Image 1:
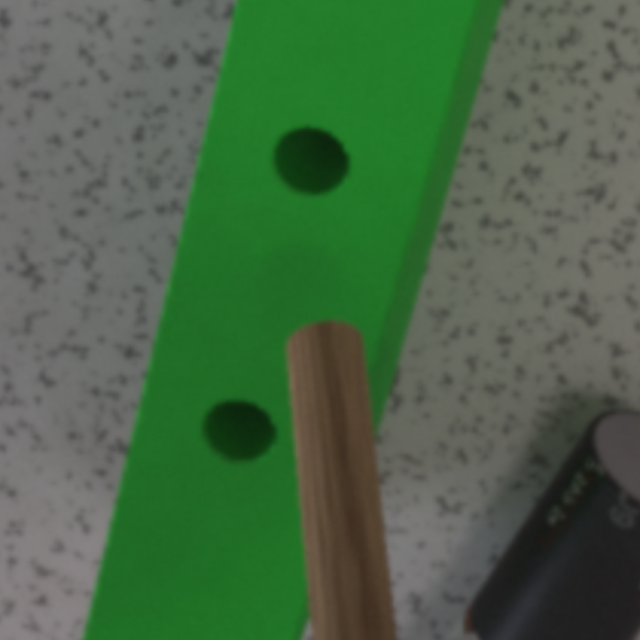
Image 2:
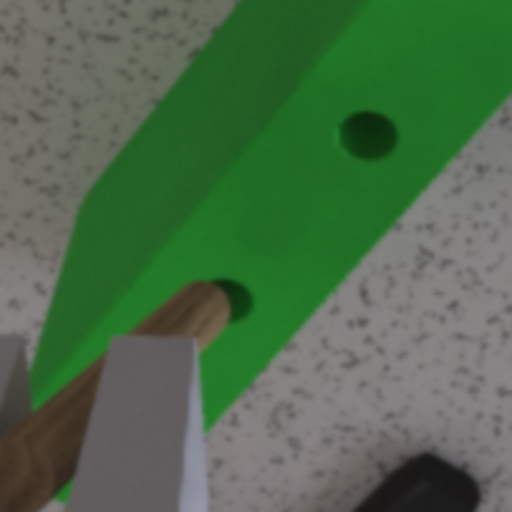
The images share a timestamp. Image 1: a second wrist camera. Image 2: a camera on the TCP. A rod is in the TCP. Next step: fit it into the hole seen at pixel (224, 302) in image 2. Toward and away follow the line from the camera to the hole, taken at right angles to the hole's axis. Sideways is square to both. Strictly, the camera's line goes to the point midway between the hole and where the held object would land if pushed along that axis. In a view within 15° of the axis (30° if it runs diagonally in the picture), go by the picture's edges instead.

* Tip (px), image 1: (324, 343)
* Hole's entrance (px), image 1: (310, 162)
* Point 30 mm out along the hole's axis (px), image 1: (219, 335)
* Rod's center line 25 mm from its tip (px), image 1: (351, 602)
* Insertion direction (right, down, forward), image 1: [0.03, -0.38, 0.92]
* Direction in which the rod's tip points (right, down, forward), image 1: [-0.23, -0.71, 0.66]
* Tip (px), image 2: (201, 309)
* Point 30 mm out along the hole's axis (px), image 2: (187, 497)
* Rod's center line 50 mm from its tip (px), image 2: (45, 452)
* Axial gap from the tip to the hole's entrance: 13.7 mm
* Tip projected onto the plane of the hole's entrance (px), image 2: (217, 228)
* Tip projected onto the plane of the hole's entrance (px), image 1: (359, 265)
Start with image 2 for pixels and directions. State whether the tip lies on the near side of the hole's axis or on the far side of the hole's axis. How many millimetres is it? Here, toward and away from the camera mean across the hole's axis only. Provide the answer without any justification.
Near side, 10.7 mm
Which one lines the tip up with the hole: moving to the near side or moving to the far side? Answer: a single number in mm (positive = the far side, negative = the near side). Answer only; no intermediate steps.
+10.7
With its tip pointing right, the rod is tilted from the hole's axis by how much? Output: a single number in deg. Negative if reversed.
+12
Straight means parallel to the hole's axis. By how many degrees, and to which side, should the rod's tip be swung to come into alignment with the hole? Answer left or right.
12 degrees, left
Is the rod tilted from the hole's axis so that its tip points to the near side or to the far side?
Far side
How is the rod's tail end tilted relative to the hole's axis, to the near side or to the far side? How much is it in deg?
Near side, 26°
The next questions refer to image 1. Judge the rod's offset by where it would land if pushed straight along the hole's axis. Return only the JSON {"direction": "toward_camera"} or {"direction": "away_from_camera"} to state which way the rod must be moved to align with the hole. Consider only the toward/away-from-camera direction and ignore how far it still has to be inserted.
{"direction": "toward_camera"}
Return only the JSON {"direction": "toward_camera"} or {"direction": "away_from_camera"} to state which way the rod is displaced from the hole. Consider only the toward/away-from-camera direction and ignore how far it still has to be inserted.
{"direction": "away_from_camera"}
